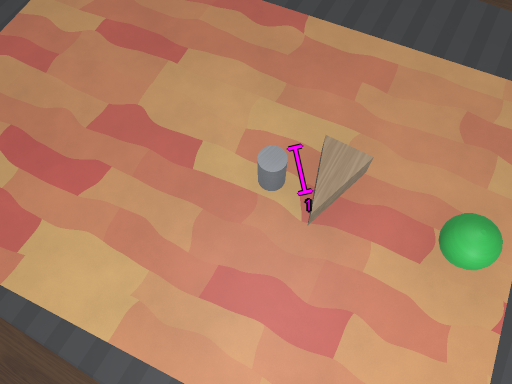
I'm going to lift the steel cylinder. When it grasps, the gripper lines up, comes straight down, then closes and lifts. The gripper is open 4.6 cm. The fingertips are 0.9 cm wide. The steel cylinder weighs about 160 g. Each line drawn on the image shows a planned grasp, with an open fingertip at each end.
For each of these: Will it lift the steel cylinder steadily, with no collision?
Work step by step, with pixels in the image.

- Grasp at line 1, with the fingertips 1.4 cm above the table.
Open fingertips: (295, 147) and (305, 192)
Way in: a finger hits the triangular block at (315, 191).
Answer: No
